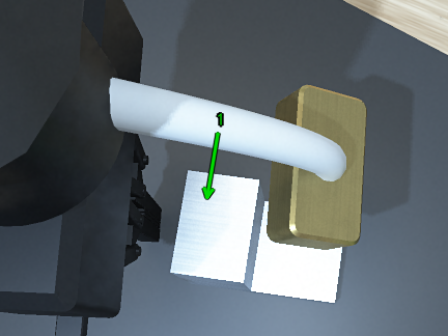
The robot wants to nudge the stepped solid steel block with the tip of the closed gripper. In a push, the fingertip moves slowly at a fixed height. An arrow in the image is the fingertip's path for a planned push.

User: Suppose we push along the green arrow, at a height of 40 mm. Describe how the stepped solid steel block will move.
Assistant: It slides, and turns counterclockwise by about 15° (seen from above).

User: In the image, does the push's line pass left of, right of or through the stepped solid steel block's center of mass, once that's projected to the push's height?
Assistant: Left of it

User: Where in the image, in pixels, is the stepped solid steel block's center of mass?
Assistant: (239, 239)

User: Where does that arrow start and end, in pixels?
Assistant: From (217, 133) to (207, 197)
